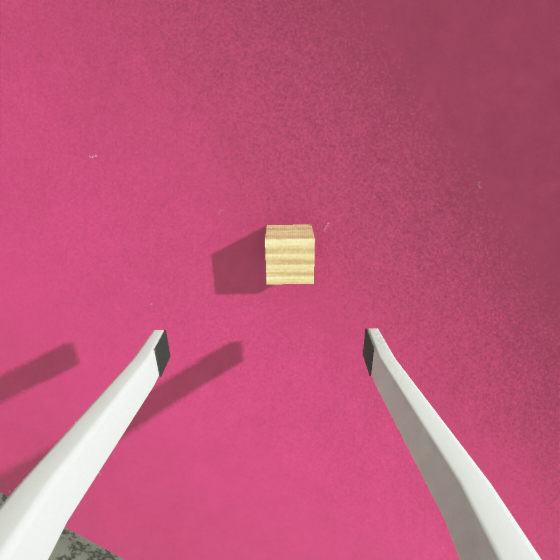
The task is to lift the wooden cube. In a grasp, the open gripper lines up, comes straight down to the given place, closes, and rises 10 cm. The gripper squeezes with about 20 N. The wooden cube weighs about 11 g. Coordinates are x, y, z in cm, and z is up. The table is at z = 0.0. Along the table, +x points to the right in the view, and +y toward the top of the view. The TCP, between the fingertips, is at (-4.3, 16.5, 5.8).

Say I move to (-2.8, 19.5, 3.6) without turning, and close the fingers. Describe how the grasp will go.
The fingers miss it, and close on air.
